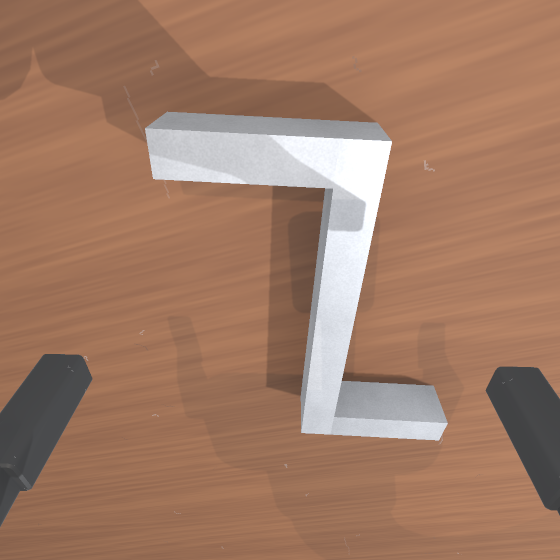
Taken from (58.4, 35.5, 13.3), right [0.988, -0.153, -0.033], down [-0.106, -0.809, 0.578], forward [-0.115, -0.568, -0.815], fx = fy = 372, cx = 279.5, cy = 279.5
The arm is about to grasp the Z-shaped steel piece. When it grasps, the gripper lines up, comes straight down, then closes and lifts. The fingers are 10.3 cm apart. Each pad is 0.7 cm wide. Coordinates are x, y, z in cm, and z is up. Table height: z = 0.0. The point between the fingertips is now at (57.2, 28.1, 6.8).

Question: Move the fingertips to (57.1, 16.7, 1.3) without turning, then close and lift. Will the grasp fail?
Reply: Yes.

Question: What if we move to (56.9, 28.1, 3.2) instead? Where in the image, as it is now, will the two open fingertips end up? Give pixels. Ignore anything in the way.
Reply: (128, 286) and (433, 293)

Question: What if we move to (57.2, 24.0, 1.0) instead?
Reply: (187, 328) and (418, 334)
